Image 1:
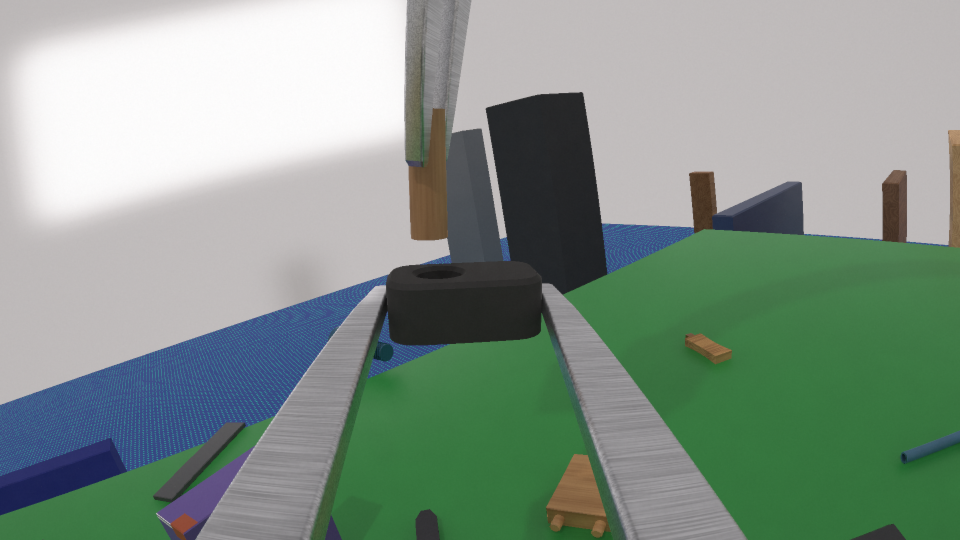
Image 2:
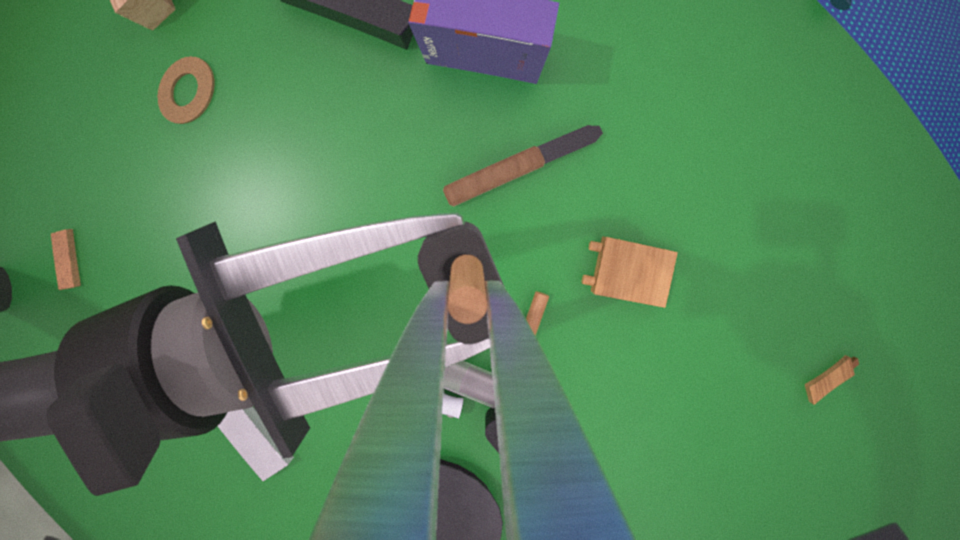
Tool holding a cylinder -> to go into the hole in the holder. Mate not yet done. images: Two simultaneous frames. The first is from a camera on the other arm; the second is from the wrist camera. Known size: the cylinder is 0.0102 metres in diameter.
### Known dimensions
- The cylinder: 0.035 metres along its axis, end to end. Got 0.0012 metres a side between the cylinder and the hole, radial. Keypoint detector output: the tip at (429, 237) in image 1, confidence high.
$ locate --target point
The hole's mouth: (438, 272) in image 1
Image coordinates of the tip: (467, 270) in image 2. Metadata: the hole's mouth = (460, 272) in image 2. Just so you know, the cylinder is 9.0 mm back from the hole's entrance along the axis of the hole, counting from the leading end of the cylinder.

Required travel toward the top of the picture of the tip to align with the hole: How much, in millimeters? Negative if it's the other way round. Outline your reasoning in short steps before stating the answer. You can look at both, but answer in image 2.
Tip at (467, 270), hole at (460, 272)
Gap along the axis ≈ 9.0 mm
Pushed straight in, it lands at (467, 263)
Its miss has a component of 9.4 px toward the top of the picture
Scale that way ≈ 2.82 px/mm
Offset = 9.4 / 2.82 = 3.3 mm
Final answer: -3.3

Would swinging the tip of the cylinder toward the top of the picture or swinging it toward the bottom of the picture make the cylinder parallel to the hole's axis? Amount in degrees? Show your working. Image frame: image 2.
Tip at (467, 270)
30 mm back along its center line: (467, 299)
If it were straight, that would be at (467, 299)
The difference has a component of 0.0 px toward the bottom of the picture
At about 3.55 px/mm, that's 0.0 / 3.55 = 0.0 mm
Its rear end leans asin(0.0 / 30) = 0° that way
Final answer: 0°

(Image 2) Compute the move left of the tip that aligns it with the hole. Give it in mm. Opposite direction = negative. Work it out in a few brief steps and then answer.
Tip at (467, 270), hole at (460, 272)
Gap along the axis ≈ 9.0 mm
Pushed straight in, it lands at (467, 263)
Its miss has a component of 6.9 px right
Scale that way ≈ 2.92 px/mm
Offset = 6.9 / 2.92 = 2.4 mm
Final answer: 2.4
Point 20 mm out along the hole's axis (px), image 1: (436, 198)
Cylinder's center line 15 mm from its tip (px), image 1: (427, 182)
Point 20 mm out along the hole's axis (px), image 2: (459, 290)
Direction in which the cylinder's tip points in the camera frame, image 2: [-0.03, -0.26, 0.96]
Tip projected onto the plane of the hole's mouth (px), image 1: (430, 269)

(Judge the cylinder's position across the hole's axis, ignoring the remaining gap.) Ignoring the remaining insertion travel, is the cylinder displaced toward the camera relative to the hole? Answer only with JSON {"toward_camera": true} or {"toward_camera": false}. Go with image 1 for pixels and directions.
{"toward_camera": false}

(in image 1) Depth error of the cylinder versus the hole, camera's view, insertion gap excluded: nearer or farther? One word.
farther
